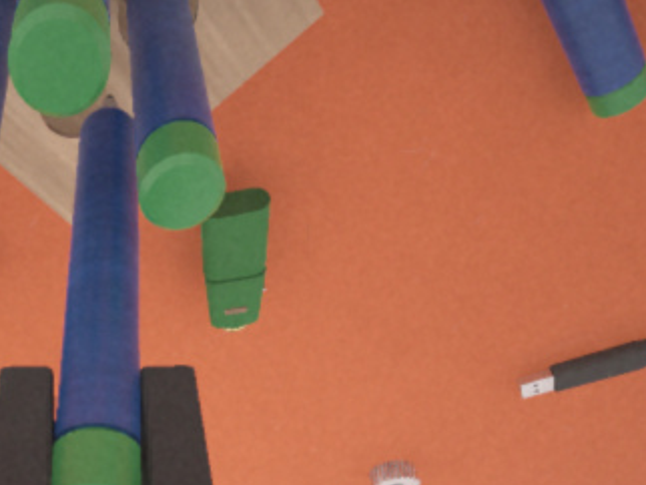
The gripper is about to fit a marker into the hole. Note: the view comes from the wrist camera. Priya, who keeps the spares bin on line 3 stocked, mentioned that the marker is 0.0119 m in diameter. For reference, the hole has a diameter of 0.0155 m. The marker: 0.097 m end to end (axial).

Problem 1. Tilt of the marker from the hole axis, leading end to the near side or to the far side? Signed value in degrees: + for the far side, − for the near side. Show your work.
If it were straight, the marker would be seen about 26° from end-on
It's seen about 28° from end-on
Its rear end leans 28 - 26 = 2° to the far side, so its leading end points to the near side
So: -2
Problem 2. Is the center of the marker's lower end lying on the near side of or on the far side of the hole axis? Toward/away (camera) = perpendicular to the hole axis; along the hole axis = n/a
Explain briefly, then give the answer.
Leading end at (110, 97), hole at (72, 103)
Gap along the axis ≈ 1.2 mm
Pushed straight in, it lands at (109, 94)
Its miss has a component of 8.5 px to the near side
Scale that way ≈ 4.8 px/mm
Offset = 8.5 / 4.8 = 1.8 mm
So: near side
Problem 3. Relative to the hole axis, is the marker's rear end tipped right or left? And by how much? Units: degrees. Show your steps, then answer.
Leading end at (110, 97)
50 mm back along its center line: (104, 257)
If it were straight, that would be at (113, 251)
The difference has a component of 9.5 px left
At about 5.89 px/mm, that's 9.5 / 5.89 = 1.6 mm
Its rear end leans asin(1.6 / 50) = 2° that way, so its leading end points right
So: left, 2 deg
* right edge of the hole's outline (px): (107, 102)
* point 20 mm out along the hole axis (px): (70, 155)
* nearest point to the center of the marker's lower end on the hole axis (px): (72, 106)
